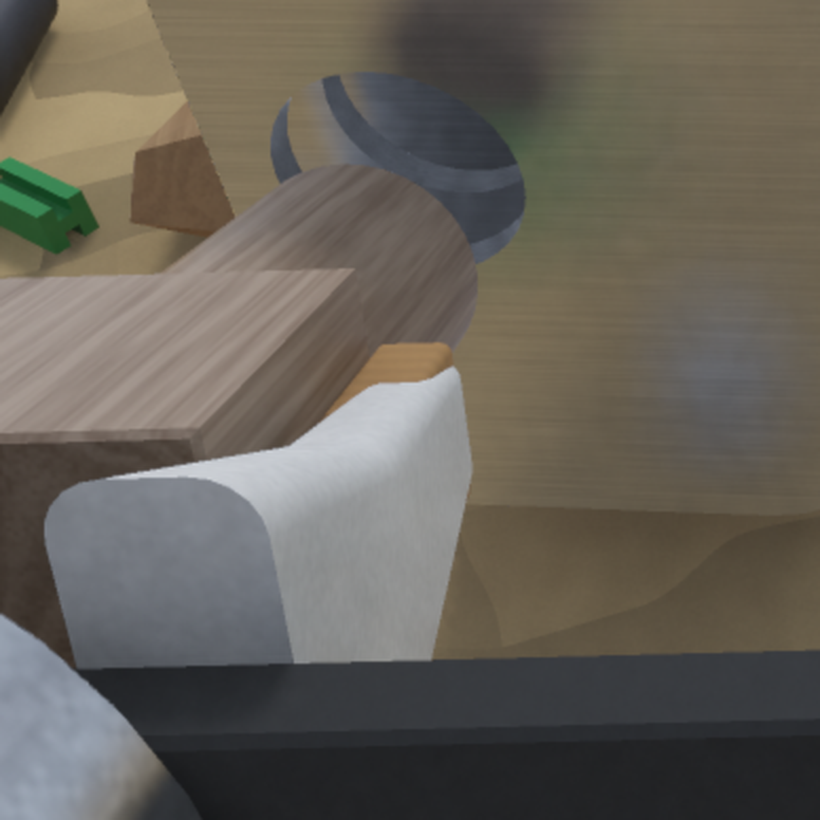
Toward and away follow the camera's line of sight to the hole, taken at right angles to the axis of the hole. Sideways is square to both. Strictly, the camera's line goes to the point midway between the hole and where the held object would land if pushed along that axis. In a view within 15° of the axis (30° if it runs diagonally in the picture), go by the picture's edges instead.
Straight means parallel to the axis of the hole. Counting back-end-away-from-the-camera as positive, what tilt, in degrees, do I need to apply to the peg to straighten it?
20 degrees

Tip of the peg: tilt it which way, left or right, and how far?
8° to the left

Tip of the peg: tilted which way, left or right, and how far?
8° to the right

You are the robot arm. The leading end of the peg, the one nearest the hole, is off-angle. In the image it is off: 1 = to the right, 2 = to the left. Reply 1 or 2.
1

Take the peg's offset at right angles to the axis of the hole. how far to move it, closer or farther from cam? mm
farther, 3.0 mm

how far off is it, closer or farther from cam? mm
closer, 3.0 mm

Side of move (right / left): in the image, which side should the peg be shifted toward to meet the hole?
Left
